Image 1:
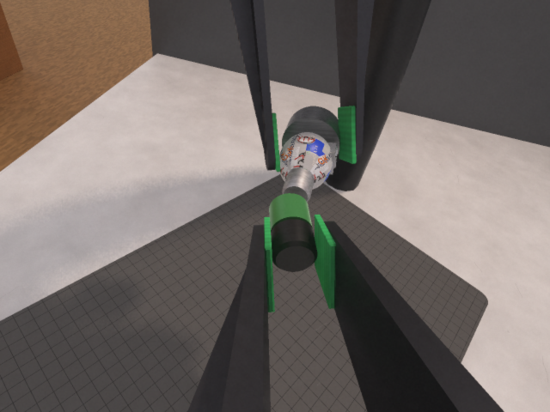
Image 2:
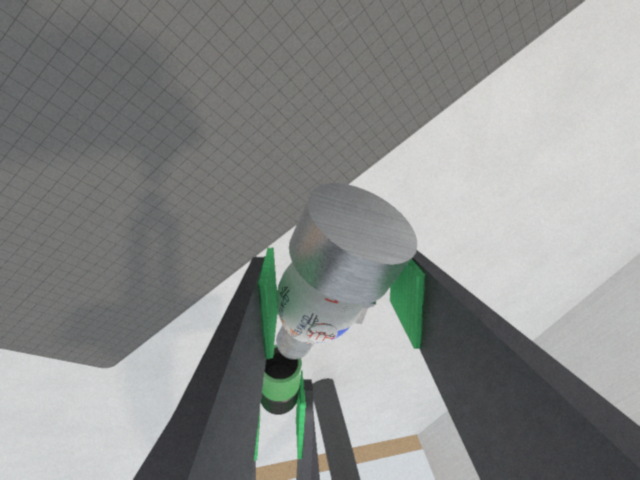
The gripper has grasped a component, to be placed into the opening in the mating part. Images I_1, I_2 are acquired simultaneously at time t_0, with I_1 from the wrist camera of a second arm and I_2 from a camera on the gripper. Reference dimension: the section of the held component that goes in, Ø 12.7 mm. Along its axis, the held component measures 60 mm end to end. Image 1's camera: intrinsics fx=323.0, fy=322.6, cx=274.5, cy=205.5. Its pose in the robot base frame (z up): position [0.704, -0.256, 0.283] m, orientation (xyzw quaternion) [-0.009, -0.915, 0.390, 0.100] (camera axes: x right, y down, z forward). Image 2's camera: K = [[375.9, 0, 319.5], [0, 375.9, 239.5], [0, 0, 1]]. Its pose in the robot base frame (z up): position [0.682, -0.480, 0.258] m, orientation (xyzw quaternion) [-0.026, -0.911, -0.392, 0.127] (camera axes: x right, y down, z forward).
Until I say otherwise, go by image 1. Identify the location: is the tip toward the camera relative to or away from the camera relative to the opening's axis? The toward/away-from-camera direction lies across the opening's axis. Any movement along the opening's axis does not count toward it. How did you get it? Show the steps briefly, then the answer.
Image 1: tip at (295, 196), opening at (288, 208)
Image 2: tip at (291, 345), opening at (280, 362)
Let g be the gap along the axis, d the offset away from image 1's camera, and s the offset to the right in image 1
s ≈ 3.6 mm
In image 1 it looks 5.0 mm out along the axis: 0.65 g - 0.76 d + 0.02 s = 5.0
In image 2 it looks 5.9 mm out along the axis: 0.51 g + 0.86 d - 0.08 s = 5.9
Solving: g = 9.4 mm, d = 1.6 mm
Final answer: Away

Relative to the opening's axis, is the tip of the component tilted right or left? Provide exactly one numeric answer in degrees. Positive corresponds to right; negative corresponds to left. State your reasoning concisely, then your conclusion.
Tip at (295, 196)
50 mm back along its center line: (311, 140)
If it were straight, that would be at (286, 140)
The difference has a component of 24.6 px right
At about 1.83 px/mm, that's 24.6 / 1.83 = 13.4 mm
Its back end leans asin(13.4 / 50) = 16° that way, so its tip points left
Final answer: -16

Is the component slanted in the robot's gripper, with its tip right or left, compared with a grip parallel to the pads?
Left

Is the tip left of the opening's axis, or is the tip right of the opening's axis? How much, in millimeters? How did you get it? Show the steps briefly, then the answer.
Tip at (295, 196), opening at (288, 208)
Gap along the axis ≈ 9.5 mm
Pushed straight in, it lands at (297, 210)
Its miss has a component of 8.7 px right
Scale that way ≈ 2.46 px/mm
Offset = 8.7 / 2.46 = 3.5 mm
Final answer: 3.5 mm right
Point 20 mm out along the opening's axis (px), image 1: (285, 180)
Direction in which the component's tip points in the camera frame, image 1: [-0.22, 0.63, -0.74]
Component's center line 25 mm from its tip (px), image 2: (316, 302)
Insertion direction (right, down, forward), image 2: [-0.09, 0.75, 0.66]
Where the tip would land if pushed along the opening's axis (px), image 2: (290, 359)

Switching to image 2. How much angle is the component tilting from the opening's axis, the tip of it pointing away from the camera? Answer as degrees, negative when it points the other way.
-1

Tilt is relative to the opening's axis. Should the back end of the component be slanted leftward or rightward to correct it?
It should be slanted leftward.

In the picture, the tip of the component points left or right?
left

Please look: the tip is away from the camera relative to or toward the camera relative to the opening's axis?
Away
